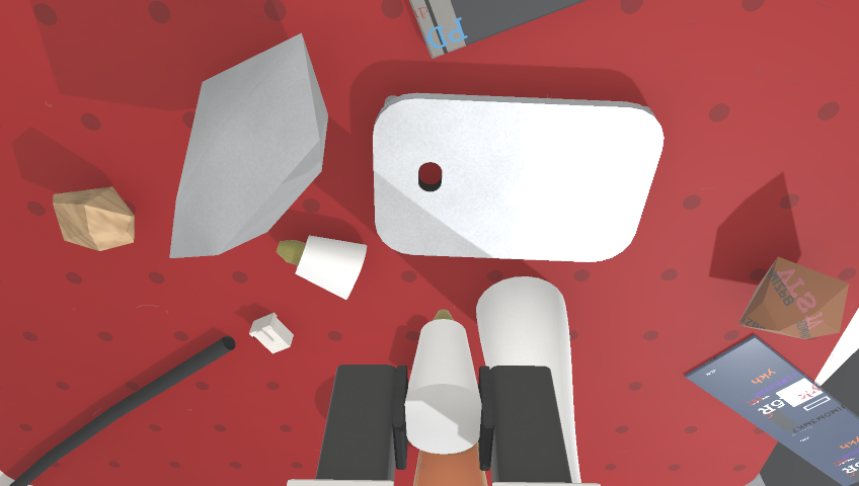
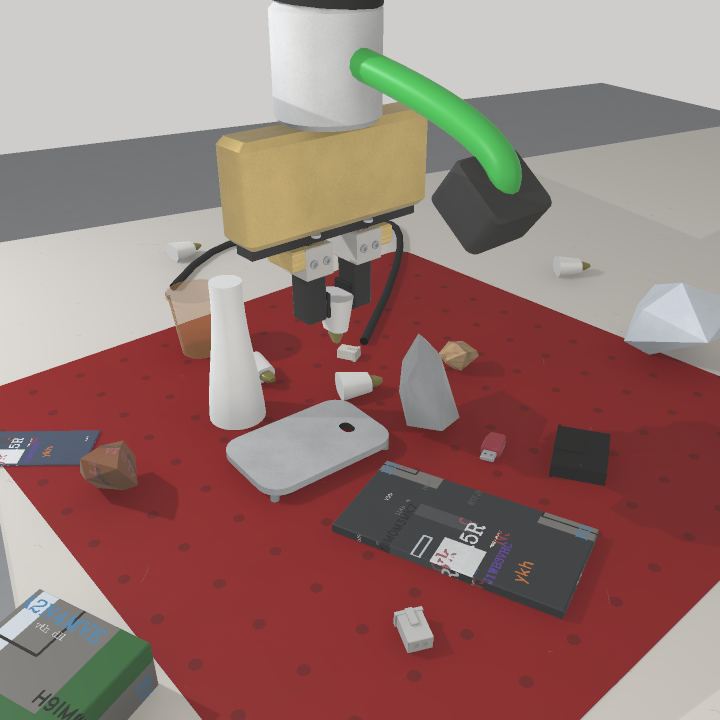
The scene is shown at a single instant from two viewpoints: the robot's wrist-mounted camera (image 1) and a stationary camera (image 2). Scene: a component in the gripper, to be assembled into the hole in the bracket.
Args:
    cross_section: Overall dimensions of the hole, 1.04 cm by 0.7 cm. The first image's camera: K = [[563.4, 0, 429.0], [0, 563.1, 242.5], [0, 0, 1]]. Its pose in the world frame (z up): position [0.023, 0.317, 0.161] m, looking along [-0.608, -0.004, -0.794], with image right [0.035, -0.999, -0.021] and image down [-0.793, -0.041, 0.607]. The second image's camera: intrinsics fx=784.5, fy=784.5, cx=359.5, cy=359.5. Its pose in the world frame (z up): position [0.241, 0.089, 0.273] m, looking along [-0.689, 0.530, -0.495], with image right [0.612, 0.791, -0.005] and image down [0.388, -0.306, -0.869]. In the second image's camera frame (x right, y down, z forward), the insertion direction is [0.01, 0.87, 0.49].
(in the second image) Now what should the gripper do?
Roll the component 3° clockwise, as seen from its back end. Shift the component 5.4 mm to the right. Then push it straight in.
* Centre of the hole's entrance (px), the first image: (430, 177)
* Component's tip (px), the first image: (443, 316)
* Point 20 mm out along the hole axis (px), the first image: (428, 213)
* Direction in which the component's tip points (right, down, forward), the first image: [0.02, -0.61, 0.79]
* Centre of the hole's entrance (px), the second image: (347, 427)
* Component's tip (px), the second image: (335, 341)
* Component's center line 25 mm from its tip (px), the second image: (335, 300)
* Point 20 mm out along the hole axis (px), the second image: (346, 398)
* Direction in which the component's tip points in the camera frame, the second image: [0.01, 0.87, 0.49]
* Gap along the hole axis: 57.7 mm
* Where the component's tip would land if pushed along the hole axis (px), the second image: (337, 427)
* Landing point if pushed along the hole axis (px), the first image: (443, 186)

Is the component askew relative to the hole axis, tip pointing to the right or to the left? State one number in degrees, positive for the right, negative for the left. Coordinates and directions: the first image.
0
